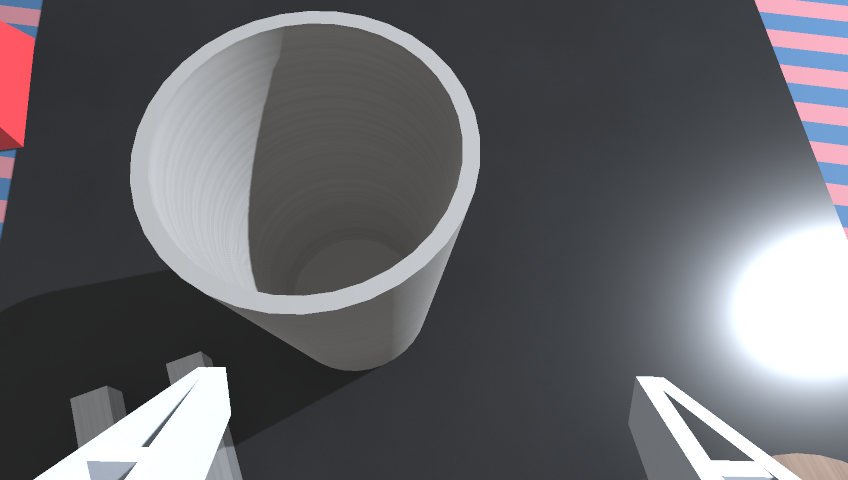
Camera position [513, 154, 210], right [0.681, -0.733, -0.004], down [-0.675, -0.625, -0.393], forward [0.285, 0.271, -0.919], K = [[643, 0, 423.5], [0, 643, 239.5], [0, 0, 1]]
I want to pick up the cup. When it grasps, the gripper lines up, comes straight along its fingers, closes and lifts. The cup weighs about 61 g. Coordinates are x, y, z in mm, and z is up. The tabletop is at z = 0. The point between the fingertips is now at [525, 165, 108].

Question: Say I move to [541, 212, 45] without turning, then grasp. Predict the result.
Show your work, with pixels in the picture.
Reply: Open fingertips: [226, 272] and [456, 277]
Their height above the table: 45 mm
Way in: clear.
The fingers overlap it by 39 mm from their tips.
Width at the pads: 57 mm
Once gripped, the pads press on it about 15° from head-on.
Weight: about 61 g
Center of mass: [338, 245]
The pads can hold that.
Answer: It's held firmly, and lifts cleanly.
